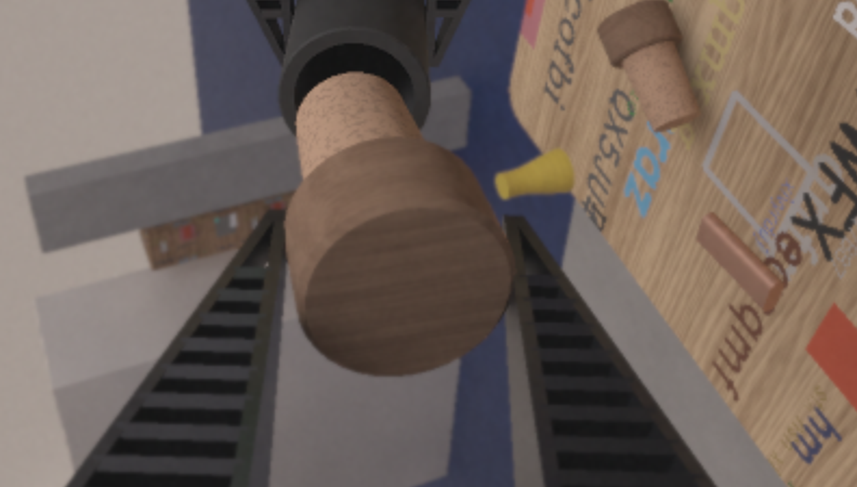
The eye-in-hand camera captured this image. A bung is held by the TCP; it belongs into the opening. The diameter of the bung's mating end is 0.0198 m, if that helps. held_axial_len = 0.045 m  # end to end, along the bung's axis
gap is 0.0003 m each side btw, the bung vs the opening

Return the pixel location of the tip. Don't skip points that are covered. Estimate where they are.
(351, 123)
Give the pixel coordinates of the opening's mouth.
(354, 98)
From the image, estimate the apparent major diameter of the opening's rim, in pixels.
121 px
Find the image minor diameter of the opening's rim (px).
107 px
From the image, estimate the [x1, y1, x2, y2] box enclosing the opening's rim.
[293, 43, 414, 150]
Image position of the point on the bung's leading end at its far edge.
(348, 170)
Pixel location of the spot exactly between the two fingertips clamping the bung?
(395, 221)
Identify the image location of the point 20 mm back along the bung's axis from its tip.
(373, 189)
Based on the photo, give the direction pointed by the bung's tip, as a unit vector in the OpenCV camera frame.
[-0.16, -0.47, 0.87]
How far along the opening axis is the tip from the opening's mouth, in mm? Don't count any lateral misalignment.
8.3 mm
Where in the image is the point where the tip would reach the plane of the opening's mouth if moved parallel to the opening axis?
(353, 99)
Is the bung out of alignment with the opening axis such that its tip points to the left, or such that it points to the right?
Left
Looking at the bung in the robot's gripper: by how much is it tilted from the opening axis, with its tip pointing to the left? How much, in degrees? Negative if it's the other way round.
11
